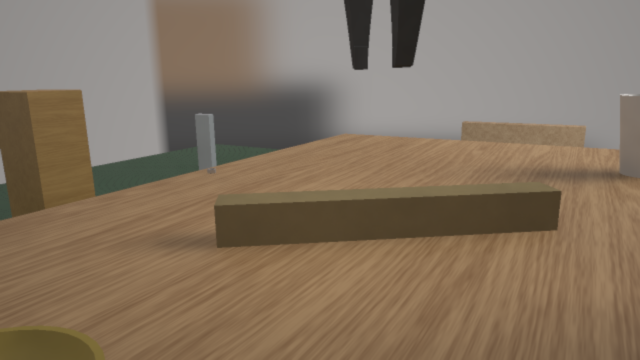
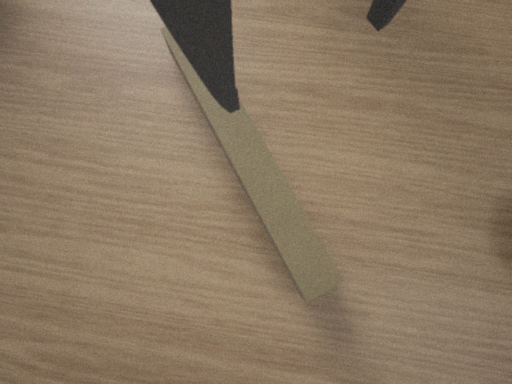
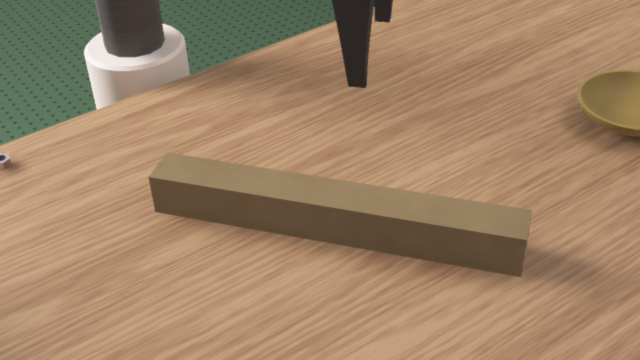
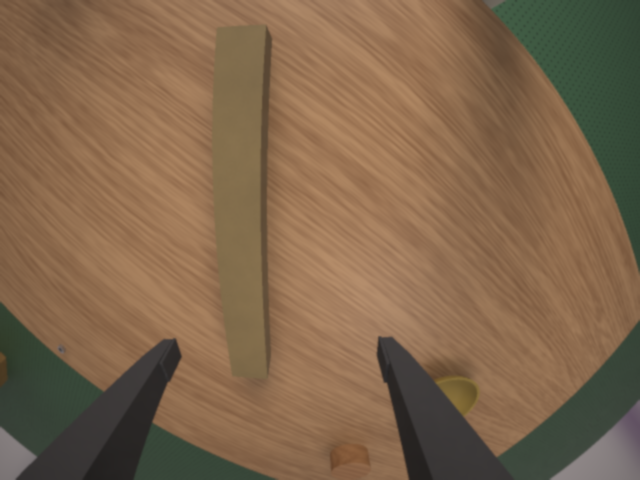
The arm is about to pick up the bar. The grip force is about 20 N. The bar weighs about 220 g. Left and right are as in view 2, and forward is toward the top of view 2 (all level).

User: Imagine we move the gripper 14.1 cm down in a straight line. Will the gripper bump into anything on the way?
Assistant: Yes.
